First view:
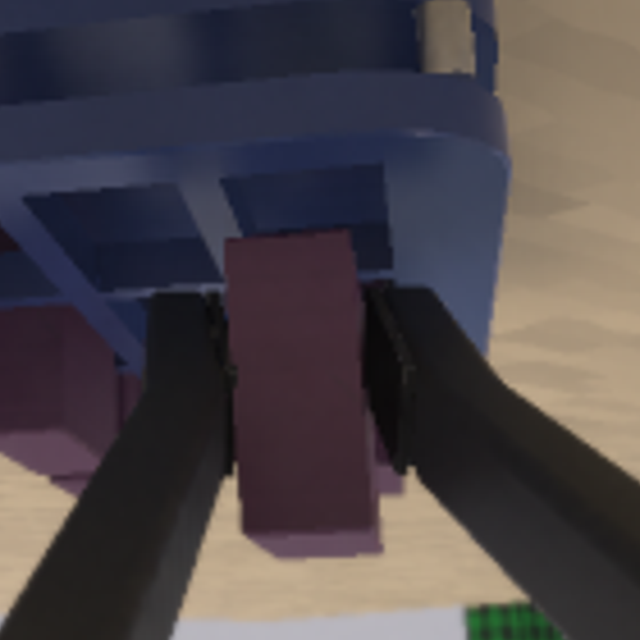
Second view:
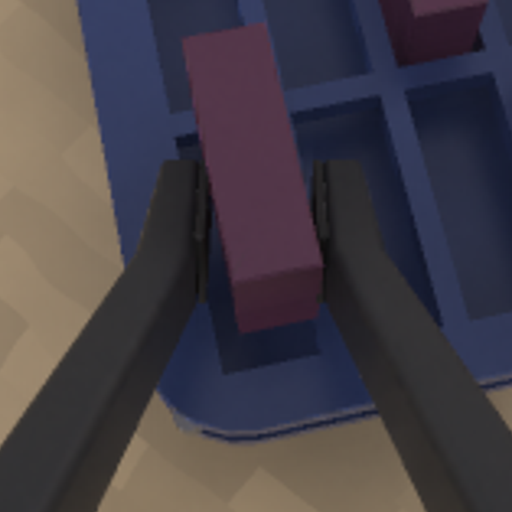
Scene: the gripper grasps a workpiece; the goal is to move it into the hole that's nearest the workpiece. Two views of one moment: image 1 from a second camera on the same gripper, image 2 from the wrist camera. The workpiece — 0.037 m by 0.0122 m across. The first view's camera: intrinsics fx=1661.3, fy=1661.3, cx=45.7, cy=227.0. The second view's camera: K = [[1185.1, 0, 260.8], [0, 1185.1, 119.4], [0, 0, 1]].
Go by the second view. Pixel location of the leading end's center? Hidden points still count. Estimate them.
(254, 214)
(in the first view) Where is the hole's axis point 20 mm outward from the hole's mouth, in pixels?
(328, 414)
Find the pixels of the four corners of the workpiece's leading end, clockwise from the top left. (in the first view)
(228, 238), (344, 228), (358, 304), (262, 311)
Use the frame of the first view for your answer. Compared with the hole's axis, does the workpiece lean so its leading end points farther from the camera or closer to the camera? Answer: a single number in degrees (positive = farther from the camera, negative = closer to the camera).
-2
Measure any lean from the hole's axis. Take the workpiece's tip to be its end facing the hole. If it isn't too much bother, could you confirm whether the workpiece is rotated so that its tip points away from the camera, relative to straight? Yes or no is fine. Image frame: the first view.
No
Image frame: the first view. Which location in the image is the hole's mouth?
(314, 228)
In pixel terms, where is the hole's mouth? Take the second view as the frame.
(245, 241)
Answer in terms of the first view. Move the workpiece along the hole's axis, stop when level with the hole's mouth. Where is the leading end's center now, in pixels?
(296, 237)
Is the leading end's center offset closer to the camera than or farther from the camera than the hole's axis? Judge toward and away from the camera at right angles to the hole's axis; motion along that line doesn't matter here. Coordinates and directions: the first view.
Farther
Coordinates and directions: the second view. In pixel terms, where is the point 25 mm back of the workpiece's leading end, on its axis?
(250, 156)
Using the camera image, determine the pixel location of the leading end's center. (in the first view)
(299, 274)
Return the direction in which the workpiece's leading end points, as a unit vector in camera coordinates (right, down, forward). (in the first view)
[-0.03, -0.97, 0.26]
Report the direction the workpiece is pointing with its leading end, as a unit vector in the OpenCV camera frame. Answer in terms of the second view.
[0.02, 0.39, 0.92]
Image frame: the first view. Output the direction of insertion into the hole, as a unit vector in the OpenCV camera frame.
[-0.02, -0.96, 0.28]
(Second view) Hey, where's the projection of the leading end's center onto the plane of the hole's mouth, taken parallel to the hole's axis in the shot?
(254, 221)
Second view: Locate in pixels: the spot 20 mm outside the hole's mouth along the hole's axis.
(242, 203)
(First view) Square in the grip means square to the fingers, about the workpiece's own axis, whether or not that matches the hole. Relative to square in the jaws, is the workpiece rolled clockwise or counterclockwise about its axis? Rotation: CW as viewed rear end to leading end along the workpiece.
Counterclockwise
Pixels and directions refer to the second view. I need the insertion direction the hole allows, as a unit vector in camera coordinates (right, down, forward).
[0.01, 0.37, 0.93]
